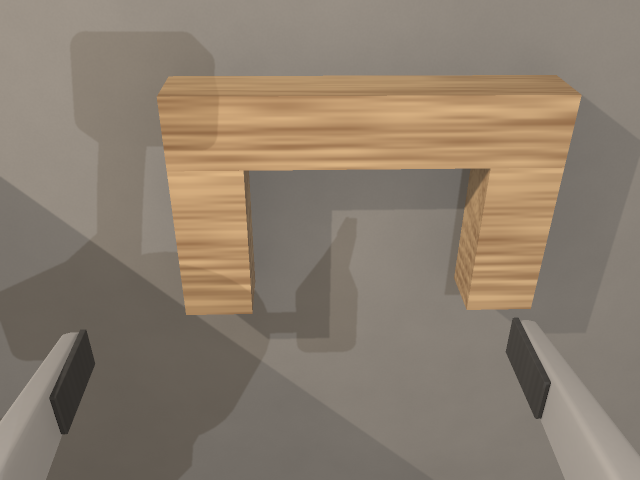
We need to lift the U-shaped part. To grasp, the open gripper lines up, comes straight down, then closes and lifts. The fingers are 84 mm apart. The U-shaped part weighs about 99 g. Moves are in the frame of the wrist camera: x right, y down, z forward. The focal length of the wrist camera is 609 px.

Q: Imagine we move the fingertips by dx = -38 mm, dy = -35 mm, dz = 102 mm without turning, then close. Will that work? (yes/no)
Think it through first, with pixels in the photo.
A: Open fingertips: (93, 203) and (322, 198)
Their height above the table: 19 mm
Way in: clear.
The fingers overlap it by 4 mm from their tips.
Width at the pads: 26 mm
Once gripped, the pads press on it head-on.
Weight: about 99 g
Center of mass: (363, 176), 57 mm horizontally from the middle of where it's gripped
The pads can hold that.
Answer: yes

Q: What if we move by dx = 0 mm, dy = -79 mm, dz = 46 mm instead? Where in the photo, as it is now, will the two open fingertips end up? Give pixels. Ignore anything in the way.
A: (154, 30) and (457, 26)

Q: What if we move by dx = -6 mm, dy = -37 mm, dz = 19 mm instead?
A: (97, 172) and (460, 165)
